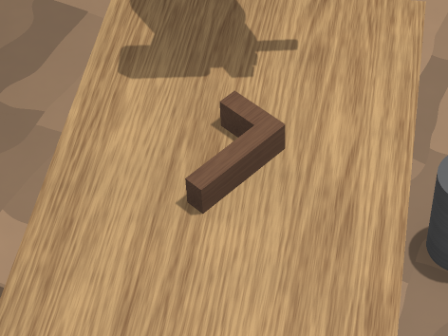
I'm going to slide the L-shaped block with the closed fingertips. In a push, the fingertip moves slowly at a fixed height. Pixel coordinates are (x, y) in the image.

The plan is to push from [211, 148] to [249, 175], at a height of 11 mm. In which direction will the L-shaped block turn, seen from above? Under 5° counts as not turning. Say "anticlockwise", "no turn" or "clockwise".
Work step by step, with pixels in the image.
In the image, it goes mostly right.
The center of mass is at [239, 150].
The push's line passes below the center of mass.
Pushing right, below the center of mass, turns it counterclockwise.
Answer: anticlockwise
